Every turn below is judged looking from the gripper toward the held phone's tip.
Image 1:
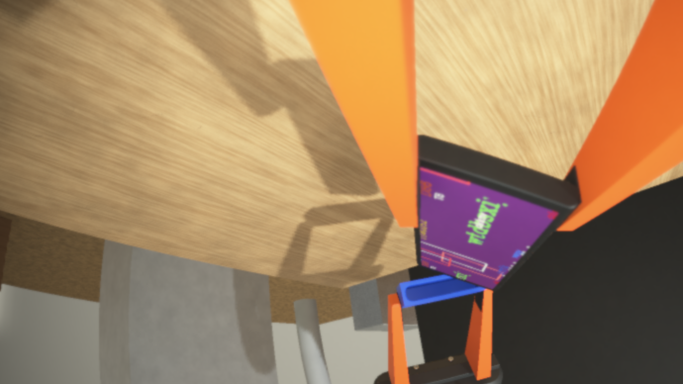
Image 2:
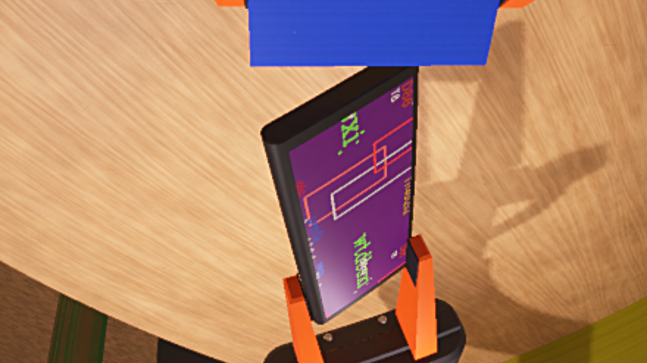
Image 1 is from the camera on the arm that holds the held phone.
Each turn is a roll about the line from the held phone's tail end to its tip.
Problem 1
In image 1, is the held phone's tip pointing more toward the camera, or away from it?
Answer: away

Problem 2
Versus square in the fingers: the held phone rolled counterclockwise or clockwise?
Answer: clockwise
